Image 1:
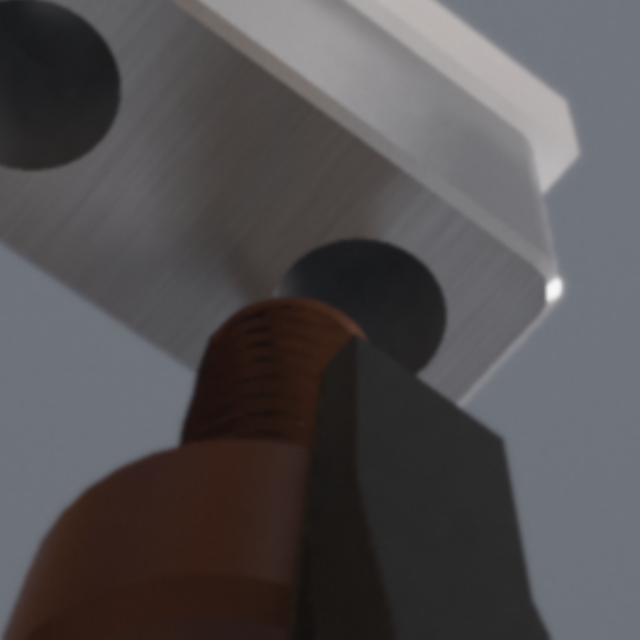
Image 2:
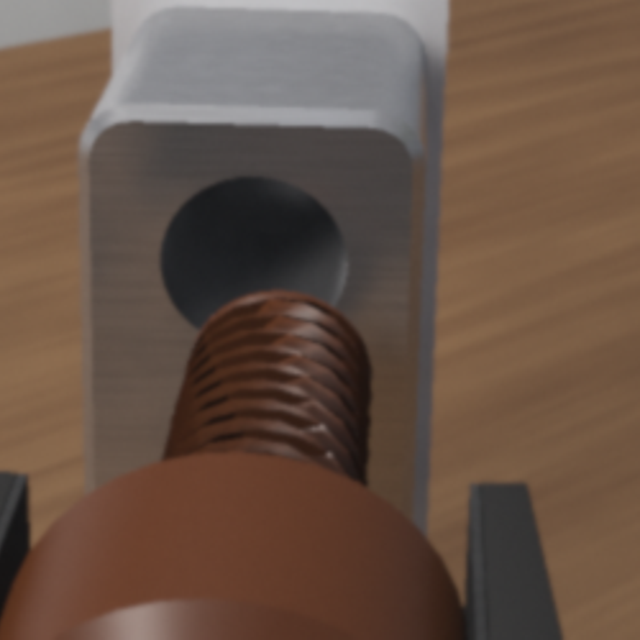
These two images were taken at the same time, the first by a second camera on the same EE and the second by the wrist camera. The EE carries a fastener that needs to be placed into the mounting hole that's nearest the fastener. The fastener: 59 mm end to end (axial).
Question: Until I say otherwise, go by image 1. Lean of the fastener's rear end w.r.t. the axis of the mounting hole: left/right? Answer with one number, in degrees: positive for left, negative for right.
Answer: 2
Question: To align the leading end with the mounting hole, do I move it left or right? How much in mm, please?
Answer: right, 7.3 mm
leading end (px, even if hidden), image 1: x=290, y=371
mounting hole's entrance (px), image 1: x=358, y=317
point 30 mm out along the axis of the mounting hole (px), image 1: x=351, y=479
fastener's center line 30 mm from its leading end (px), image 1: x=257, y=551
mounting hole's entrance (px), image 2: x=253, y=263
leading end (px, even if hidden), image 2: x=280, y=368
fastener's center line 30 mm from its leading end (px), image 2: x=250, y=563
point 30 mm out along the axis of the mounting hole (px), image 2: x=220, y=413
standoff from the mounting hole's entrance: 11.9 mm
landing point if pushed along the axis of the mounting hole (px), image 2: x=289, y=312
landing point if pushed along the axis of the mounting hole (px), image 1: x=297, y=314
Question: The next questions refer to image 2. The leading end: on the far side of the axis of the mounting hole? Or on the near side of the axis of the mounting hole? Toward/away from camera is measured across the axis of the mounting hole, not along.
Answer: far side
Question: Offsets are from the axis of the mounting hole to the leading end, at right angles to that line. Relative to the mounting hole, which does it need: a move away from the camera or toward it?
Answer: toward
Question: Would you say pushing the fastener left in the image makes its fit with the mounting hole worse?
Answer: No
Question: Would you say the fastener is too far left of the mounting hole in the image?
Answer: No
